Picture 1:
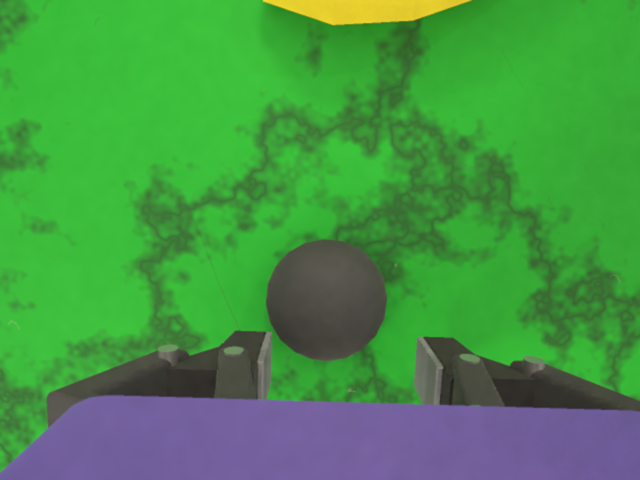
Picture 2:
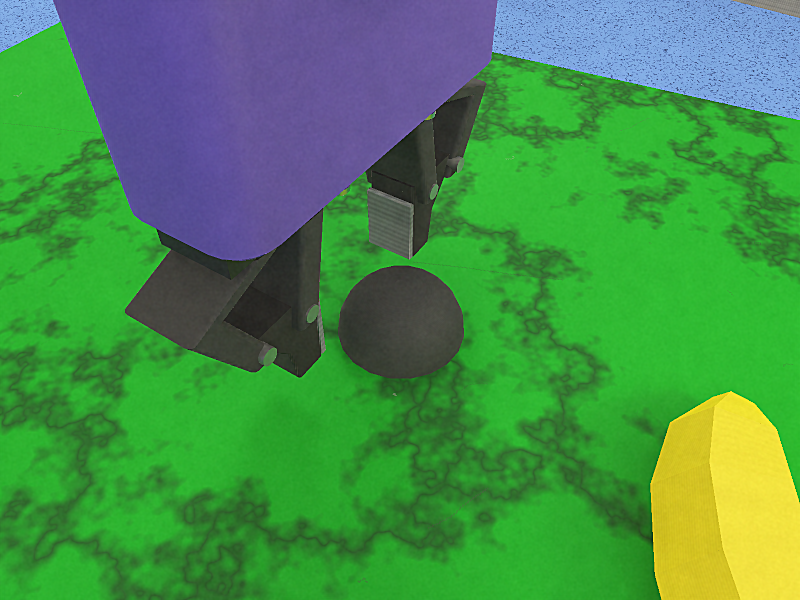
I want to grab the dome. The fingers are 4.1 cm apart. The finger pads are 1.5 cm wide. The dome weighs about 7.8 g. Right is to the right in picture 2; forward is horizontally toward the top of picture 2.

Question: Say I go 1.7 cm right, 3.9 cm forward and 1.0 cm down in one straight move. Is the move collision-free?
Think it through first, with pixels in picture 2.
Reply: Path of the gripper's tip: (349, 292) to (407, 230)
Height above the table: 1.2 cm to 0.2 cm
After 1.3 cm, a finger hits the dome at (348, 323).
Answer: No
